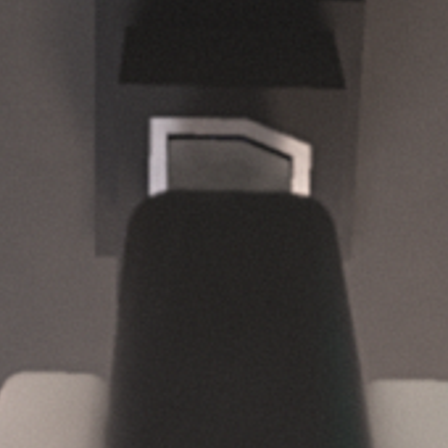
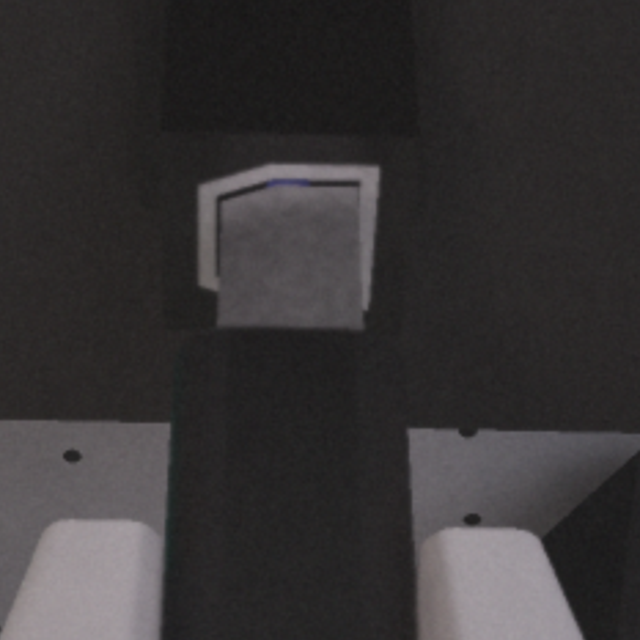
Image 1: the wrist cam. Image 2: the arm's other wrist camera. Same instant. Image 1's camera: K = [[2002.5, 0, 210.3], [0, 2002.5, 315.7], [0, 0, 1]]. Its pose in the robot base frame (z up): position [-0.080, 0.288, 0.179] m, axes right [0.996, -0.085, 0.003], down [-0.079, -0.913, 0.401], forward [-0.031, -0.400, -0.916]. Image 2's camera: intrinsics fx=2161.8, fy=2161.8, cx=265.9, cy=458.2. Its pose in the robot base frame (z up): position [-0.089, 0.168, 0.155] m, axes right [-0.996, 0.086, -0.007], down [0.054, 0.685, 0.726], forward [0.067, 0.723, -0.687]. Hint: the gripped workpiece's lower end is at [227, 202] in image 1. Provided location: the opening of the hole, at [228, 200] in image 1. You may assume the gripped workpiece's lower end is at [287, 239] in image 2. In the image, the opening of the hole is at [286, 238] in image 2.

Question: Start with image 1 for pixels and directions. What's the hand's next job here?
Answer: It's lined up and straight, so slide it straight in.
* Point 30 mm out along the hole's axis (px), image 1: [236, 421]
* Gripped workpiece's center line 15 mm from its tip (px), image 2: [287, 438]
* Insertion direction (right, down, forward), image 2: [0.01, -0.73, 0.69]
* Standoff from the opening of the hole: 0.2 mm
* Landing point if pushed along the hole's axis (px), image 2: [287, 237]
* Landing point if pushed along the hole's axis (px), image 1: [227, 200]
